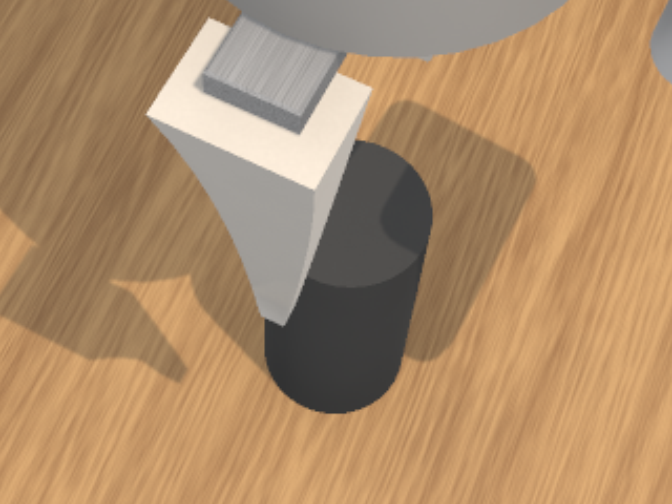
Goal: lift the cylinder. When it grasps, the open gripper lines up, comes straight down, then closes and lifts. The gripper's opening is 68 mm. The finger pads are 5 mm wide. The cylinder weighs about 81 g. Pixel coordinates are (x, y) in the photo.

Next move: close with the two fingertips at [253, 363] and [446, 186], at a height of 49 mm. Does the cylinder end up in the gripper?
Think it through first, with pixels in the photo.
Way in: clear.
The fingers overlap it by 31 mm from their tips.
Width at the pads: 37 mm
Once gripped, the pads press on it head-on.
Weight: about 81 g
Center of mass: [340, 286], 2 mm horizontally from the middle of where it's gripped
The pads can hold that.
Answer: Yes.
